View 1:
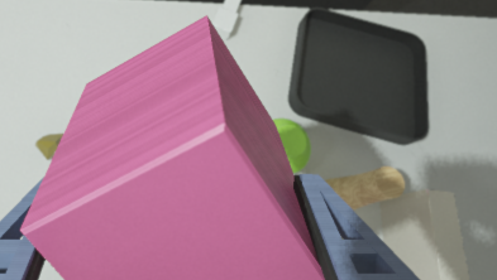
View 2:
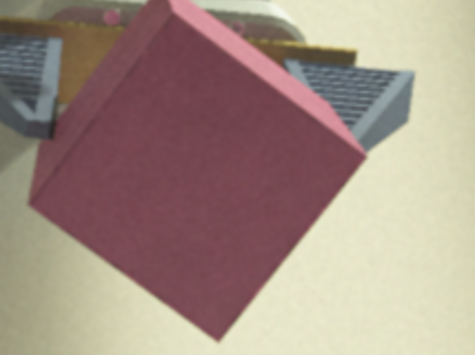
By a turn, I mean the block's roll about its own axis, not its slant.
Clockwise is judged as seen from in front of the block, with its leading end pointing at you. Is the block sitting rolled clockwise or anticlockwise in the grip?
Clockwise

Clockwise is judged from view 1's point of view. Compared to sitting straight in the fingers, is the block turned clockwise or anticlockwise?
Anticlockwise

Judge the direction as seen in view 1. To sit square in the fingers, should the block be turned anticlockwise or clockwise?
Clockwise
